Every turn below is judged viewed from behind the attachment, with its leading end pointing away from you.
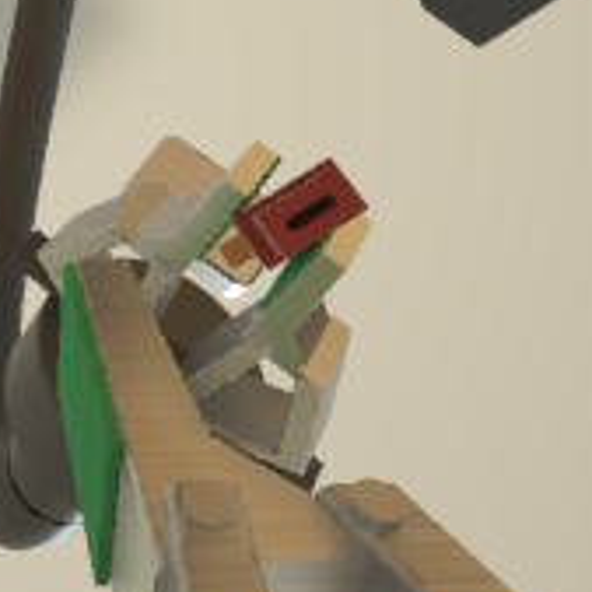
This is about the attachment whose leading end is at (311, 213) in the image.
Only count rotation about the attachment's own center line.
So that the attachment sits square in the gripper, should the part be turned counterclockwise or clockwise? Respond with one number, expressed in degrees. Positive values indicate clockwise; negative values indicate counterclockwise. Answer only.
18

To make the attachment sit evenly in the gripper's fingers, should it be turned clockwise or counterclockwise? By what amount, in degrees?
18° clockwise
